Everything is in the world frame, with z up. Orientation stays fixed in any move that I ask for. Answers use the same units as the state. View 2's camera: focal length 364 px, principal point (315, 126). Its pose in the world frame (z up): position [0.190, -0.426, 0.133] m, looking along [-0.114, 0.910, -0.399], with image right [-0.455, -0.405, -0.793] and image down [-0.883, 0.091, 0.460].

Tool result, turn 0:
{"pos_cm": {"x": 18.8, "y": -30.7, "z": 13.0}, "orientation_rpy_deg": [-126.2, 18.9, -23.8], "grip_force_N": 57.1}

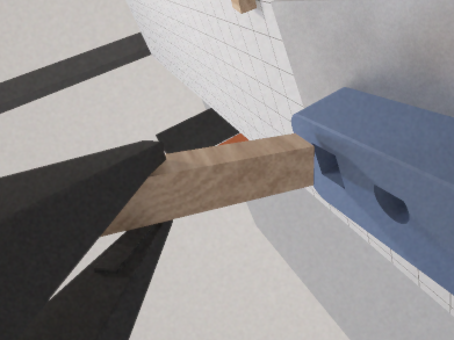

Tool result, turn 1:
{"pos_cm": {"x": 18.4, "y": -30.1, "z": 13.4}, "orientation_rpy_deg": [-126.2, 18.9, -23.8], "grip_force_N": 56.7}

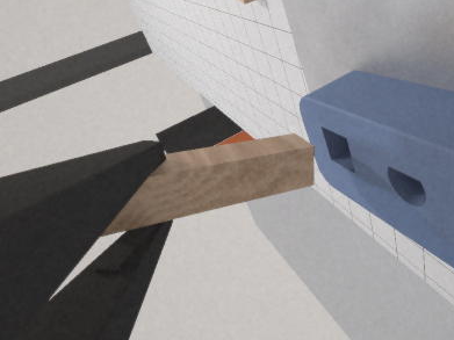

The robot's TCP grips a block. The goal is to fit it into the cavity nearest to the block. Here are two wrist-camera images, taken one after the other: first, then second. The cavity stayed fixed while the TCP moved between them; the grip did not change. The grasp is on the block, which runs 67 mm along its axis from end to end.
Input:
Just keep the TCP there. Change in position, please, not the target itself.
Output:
{"x": 0.0, "y": 0.0, "z": 0.0}
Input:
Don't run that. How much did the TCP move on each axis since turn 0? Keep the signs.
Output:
{"x": -0.4, "y": 0.6, "z": 0.4}
